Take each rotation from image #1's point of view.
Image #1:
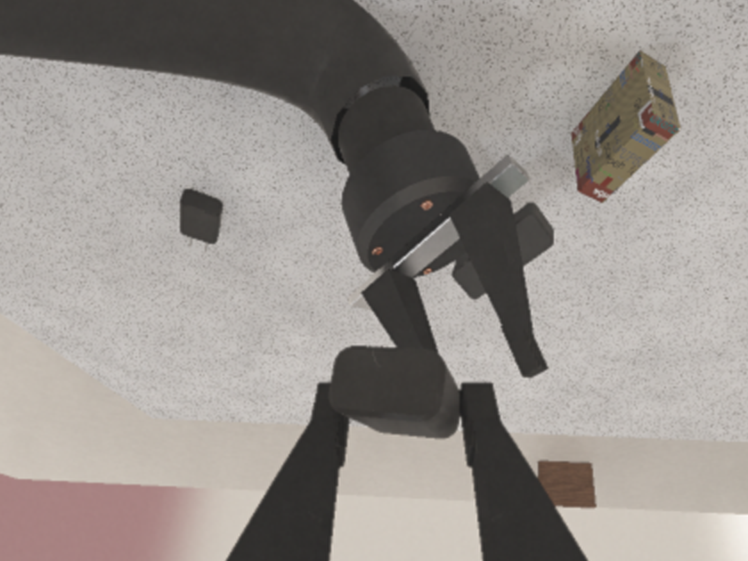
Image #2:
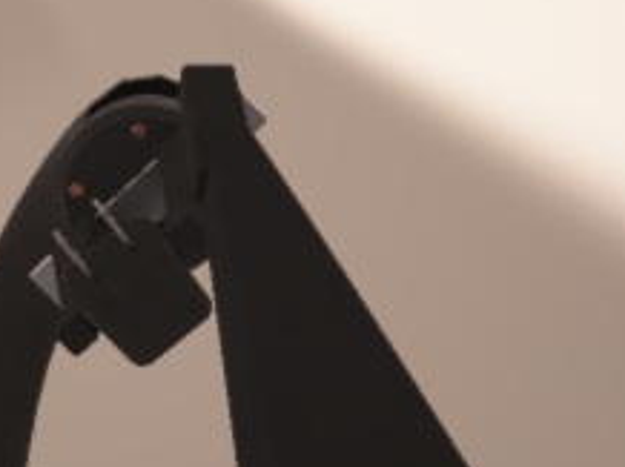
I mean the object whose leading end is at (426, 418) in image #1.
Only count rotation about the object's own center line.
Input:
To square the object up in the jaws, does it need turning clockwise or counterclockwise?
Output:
counterclockwise
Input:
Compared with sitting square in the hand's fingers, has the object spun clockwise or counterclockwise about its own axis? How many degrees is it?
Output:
clockwise, 8°
